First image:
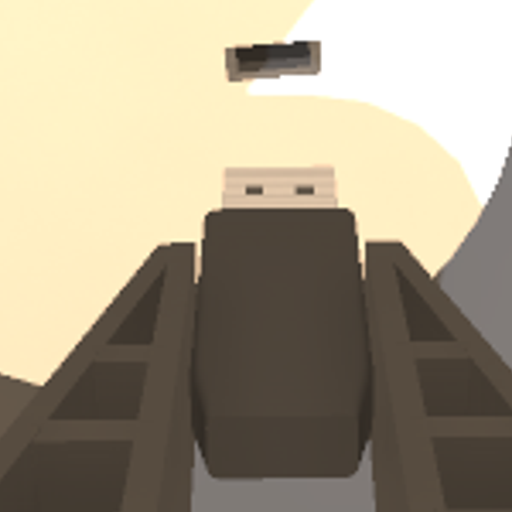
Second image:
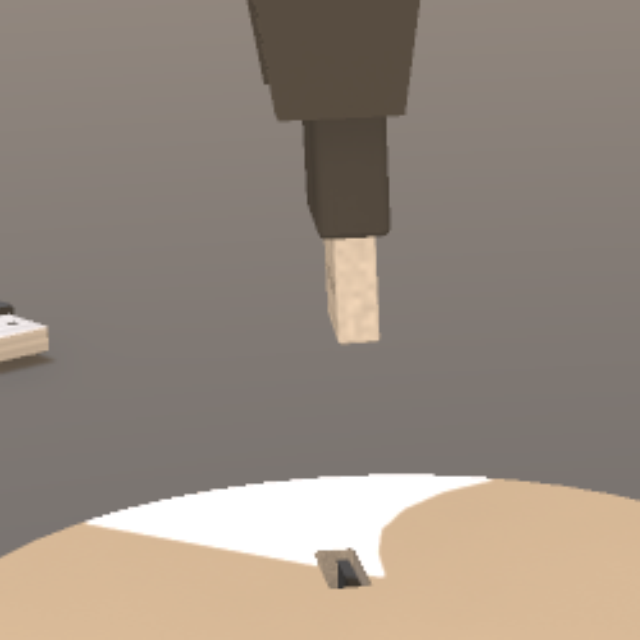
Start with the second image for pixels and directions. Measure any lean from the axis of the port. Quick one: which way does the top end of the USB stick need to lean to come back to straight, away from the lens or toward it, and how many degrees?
Away from the lens, 2°
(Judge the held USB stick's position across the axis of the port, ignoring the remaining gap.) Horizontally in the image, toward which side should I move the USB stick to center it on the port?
The left.
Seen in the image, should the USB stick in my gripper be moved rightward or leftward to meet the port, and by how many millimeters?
Leftward, 2.0 mm
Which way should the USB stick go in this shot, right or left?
It should go left.
